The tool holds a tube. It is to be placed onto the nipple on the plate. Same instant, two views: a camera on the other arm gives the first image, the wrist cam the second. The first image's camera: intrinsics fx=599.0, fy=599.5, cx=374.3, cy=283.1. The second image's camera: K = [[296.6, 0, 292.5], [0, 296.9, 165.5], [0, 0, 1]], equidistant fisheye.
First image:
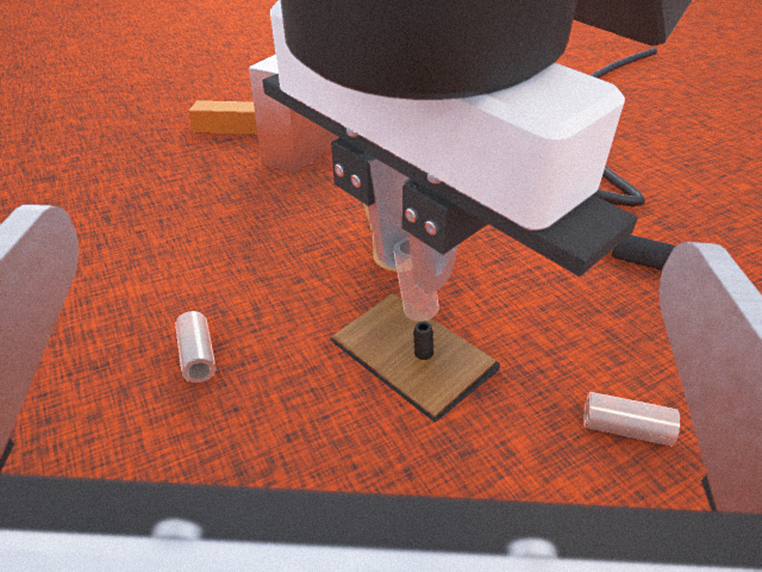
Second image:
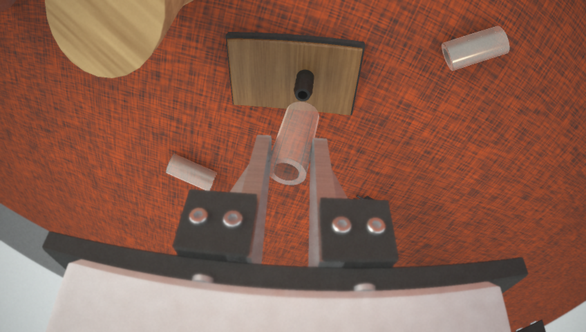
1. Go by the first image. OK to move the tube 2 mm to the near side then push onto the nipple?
Not yet. That move goes the wrong way. Swing the tube's back end 5 degrees right and 3 degrees to the near side, pivoting on its leading end. Shift the tube 2 mm to the far side. Then slide it straight on.
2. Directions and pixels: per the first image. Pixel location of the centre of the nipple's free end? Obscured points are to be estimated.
(423, 327)
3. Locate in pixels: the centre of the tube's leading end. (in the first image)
(421, 309)
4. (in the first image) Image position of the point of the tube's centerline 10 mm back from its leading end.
(418, 289)
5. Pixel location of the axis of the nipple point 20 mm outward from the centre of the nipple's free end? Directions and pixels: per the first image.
(421, 290)
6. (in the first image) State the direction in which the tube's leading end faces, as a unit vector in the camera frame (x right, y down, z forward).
[0.16, 0.76, 0.62]
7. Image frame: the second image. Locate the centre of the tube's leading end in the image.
(302, 114)
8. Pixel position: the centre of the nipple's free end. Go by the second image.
(302, 95)
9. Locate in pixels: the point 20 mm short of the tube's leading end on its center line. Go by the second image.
(292, 150)
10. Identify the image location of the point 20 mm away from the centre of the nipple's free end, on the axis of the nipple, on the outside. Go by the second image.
(297, 125)
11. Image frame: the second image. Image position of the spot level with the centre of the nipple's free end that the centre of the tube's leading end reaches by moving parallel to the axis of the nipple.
(304, 98)
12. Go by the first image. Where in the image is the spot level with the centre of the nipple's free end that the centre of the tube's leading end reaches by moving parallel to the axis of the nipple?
(422, 330)
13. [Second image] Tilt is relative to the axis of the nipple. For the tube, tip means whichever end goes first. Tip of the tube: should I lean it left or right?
Left.
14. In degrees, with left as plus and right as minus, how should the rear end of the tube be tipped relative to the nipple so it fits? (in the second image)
-5°
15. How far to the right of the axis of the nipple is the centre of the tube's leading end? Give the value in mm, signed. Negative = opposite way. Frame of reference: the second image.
1
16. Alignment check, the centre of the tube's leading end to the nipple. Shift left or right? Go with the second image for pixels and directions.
left
